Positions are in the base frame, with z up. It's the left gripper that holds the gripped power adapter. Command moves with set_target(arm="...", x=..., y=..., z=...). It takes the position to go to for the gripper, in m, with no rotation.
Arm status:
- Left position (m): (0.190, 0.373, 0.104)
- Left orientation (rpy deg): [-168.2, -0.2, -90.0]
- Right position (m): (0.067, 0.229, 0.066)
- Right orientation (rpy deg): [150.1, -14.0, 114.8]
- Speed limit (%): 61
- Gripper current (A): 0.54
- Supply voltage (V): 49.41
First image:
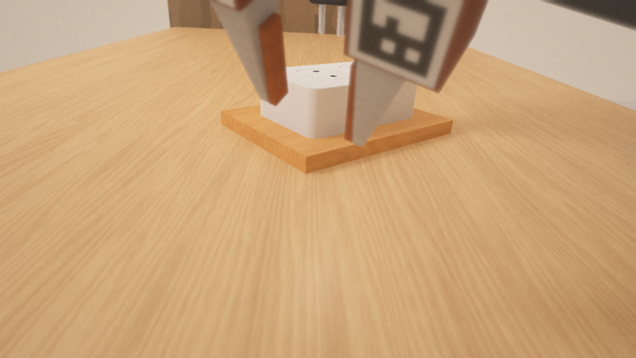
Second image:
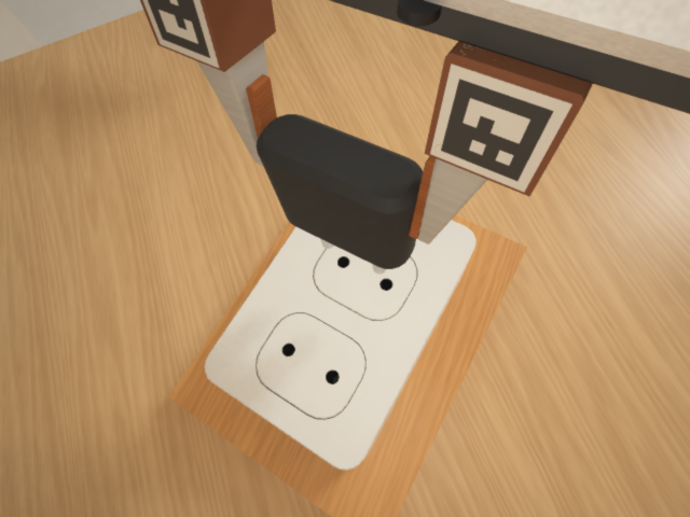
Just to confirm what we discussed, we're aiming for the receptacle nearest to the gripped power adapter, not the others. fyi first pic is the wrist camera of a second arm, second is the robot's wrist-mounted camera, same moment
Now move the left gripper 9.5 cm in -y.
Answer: set_target(arm="left", x=0.190, y=0.278, z=0.104)
